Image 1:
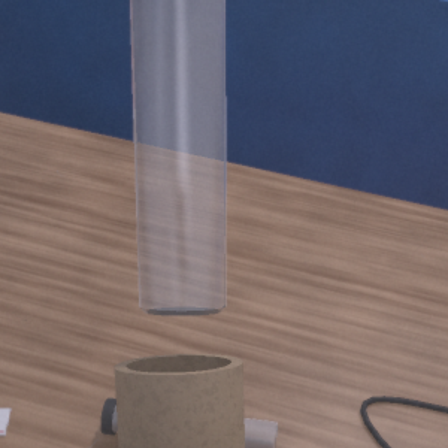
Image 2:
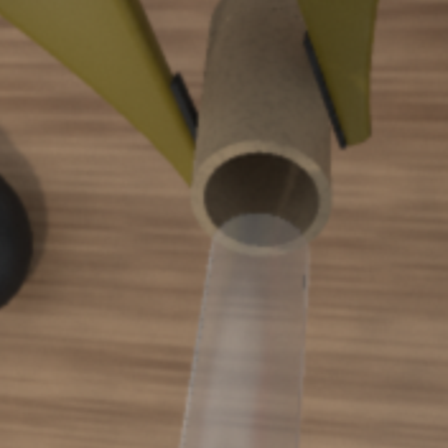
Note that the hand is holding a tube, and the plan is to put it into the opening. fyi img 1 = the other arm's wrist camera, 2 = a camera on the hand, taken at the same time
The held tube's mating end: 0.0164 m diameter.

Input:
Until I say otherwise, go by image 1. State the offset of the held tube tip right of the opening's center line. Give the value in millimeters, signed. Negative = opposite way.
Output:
1

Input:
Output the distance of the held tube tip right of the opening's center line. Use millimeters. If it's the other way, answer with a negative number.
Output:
1

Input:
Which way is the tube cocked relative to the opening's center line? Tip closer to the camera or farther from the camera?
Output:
farther

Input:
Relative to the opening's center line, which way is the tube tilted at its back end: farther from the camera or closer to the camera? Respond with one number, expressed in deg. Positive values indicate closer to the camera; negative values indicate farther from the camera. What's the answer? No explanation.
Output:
2

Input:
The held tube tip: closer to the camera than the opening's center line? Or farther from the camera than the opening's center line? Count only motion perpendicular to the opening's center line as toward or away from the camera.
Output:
farther

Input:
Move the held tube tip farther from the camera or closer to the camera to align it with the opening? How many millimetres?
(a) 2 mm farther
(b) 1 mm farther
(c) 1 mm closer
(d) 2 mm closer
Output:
d
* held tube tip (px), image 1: (183, 311)
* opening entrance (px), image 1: (179, 363)
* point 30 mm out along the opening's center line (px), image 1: (172, 199)
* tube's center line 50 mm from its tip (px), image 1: (178, 24)
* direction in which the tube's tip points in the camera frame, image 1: [-0.01, 0.98, 0.19]
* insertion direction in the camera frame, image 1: [0.02, 0.99, 0.16]
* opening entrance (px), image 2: (261, 201)
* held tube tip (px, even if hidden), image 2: (261, 250)
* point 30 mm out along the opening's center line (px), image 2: (256, 325)
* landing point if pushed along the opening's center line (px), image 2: (262, 213)
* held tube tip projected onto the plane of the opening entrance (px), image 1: (185, 361)

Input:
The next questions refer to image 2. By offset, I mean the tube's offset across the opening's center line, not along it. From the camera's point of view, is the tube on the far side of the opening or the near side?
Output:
The far side

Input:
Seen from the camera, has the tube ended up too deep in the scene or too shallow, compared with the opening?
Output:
Too deep
